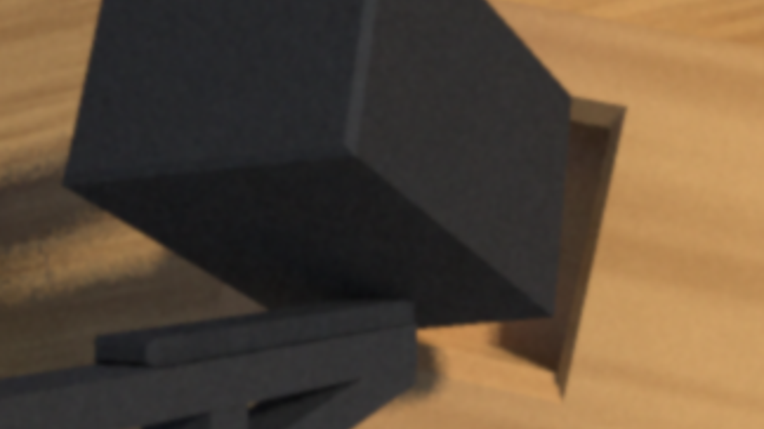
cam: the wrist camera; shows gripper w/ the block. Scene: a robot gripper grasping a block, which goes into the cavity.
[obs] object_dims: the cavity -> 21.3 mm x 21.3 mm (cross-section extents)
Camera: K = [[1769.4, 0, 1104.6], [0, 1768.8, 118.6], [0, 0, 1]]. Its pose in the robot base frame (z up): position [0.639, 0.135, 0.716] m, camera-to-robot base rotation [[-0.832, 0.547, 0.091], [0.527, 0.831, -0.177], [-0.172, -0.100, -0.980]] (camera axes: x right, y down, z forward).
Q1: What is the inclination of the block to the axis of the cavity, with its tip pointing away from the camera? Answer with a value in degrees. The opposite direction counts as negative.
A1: 1

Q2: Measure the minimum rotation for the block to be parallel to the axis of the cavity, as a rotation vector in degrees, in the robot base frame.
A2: [-15, 13, 0]

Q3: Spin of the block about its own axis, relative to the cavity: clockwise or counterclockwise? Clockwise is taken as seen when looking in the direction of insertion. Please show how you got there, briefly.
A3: Across its tip, its midline runs from [439, 324] to [461, 116]
Matched to the cavity, that would run from [406, 322] to [493, 117]
So it's rolled about 17° counterclockwise
=> counterclockwise

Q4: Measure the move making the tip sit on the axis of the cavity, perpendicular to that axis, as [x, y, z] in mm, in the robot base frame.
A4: [3.6, -2.0, 0.0]

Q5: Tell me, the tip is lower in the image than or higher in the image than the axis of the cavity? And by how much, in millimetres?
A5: higher, 0.6 mm

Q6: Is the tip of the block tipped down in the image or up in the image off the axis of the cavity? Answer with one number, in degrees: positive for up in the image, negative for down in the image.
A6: -19

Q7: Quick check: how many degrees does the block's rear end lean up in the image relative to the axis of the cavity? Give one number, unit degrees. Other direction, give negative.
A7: 19

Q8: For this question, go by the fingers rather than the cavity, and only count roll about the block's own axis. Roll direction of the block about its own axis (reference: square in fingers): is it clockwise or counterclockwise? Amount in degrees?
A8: counterclockwise, 6 degrees

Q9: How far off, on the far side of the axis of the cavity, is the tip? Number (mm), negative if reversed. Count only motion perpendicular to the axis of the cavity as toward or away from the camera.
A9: -4.1

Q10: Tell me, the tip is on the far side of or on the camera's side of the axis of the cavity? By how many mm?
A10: camera's side, 4.1 mm

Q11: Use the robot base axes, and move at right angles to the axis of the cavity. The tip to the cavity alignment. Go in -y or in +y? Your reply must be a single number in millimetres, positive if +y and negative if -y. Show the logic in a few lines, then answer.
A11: Move down in the image ≈ 0.6 mm, along [0.60, 0.80, 0.00]
Move away from the camera ≈ 4.1 mm, along [0.80, -0.60, 0.00]
y: 0.6 × 0.8 + 4.1 × -0.6 = -2.0 mm
=> -2.0
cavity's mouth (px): [459, 225]
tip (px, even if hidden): [450, 217]
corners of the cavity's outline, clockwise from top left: [376, 81], [600, 125], [546, 375], [321, 323]
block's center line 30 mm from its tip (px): [244, 45]
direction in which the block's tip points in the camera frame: [0.11, 0.42, 0.90]
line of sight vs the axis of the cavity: 30 degrees
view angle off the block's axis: 34 degrees
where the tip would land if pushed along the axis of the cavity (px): [504, 222]
